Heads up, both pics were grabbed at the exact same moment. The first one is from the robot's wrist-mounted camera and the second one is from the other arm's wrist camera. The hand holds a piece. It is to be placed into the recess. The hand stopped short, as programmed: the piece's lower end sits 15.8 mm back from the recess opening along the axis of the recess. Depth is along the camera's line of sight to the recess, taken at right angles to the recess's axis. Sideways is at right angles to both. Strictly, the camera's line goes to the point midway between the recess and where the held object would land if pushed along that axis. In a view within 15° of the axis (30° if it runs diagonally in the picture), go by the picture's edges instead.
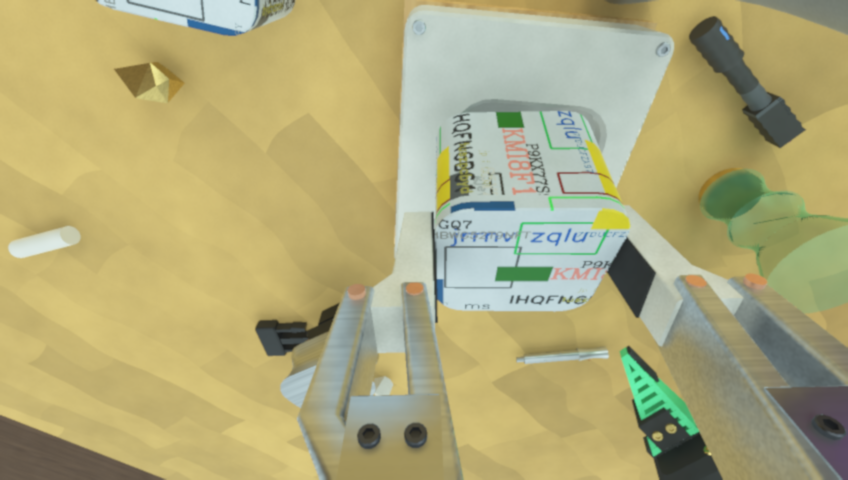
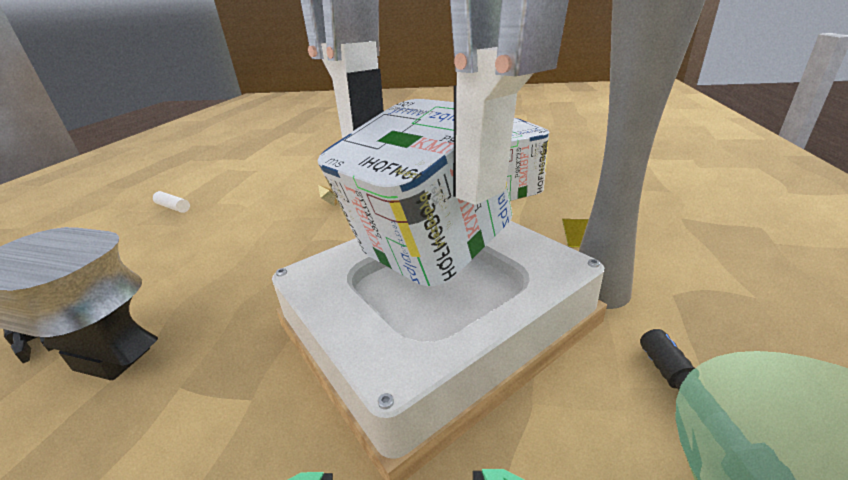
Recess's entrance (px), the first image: (519, 177)
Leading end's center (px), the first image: (505, 172)
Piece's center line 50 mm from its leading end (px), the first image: (521, 268)
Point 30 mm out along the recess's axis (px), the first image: (533, 210)
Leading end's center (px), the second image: (434, 229)
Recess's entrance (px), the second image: (435, 274)
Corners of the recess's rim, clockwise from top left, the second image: (340, 272), (444, 225), (539, 277), (421, 350)
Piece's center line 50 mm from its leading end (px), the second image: (402, 135)
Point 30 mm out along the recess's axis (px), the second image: (432, 217)
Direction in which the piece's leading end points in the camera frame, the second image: [0.27, 0.74, 0.62]
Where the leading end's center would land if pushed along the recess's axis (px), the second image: (436, 257)
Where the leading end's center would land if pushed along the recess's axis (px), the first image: (500, 157)

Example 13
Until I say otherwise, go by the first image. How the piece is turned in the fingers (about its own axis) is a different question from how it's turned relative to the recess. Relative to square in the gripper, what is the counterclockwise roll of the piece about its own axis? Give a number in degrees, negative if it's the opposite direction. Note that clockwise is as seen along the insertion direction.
0

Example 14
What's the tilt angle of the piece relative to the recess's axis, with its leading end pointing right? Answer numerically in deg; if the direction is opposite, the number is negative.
8

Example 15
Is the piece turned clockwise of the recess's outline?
No.

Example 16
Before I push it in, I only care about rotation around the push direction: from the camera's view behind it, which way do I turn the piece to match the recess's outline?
Clockwise

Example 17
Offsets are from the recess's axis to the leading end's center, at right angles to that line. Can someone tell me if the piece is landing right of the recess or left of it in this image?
It's landing left of it.

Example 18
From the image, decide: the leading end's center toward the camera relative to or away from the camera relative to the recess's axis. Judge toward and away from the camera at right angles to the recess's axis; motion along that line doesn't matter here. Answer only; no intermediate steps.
Toward

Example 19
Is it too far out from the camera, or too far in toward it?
Too far in toward the camera, 13.7 mm.

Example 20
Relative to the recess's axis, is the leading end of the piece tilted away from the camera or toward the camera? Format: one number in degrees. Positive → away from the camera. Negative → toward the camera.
-12
